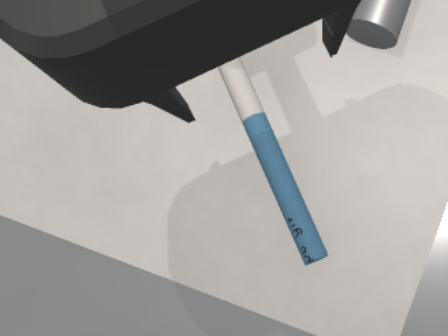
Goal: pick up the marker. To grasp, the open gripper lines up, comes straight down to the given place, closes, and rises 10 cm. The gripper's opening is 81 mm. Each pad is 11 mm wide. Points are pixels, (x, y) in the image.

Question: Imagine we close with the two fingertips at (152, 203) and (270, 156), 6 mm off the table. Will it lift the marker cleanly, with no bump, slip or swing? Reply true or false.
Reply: false
